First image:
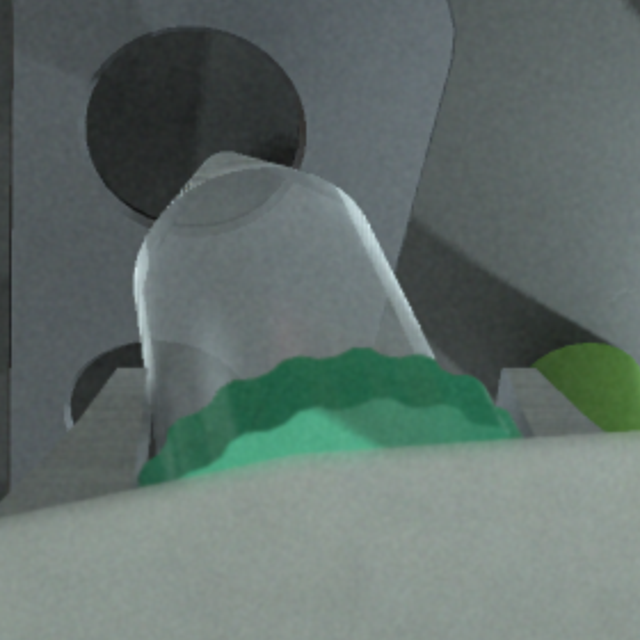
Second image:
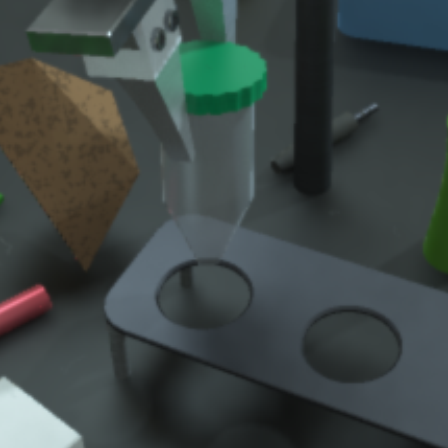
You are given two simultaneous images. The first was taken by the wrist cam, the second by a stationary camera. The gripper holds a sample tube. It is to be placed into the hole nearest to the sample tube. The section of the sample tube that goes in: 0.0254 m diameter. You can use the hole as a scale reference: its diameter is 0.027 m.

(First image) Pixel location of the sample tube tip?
(225, 176)

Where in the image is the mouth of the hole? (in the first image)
(192, 138)

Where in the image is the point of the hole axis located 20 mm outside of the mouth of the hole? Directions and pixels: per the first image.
(187, 220)

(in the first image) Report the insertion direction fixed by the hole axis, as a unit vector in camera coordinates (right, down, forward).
[0.00, -0.63, 0.77]

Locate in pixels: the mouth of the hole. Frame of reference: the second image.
(204, 292)

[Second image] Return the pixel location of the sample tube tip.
(208, 260)

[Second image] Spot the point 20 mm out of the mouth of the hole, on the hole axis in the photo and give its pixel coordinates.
(200, 243)

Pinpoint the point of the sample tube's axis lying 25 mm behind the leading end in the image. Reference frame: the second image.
(207, 188)

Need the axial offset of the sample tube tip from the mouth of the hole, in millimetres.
9.3

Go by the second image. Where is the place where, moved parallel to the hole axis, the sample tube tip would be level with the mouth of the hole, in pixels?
(209, 283)

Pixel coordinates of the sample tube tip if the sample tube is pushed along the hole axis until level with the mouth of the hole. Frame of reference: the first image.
(225, 140)

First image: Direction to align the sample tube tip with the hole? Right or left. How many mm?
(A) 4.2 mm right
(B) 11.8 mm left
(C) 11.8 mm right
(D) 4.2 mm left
D

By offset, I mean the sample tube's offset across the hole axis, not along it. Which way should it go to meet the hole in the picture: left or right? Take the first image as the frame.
Left

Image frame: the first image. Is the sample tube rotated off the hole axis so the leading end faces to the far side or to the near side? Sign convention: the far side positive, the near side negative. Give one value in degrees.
1

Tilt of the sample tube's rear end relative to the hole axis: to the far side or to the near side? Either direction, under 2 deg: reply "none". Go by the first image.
none

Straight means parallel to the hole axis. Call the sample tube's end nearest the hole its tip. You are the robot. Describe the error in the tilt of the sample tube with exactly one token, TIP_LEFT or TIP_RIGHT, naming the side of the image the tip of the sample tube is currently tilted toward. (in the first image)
TIP_LEFT

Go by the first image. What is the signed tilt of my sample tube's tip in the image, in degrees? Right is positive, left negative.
-8°

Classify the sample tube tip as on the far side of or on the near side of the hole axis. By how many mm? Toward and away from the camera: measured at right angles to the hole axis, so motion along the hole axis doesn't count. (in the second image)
3.7 mm to the far side

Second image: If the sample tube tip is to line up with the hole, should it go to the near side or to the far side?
near side
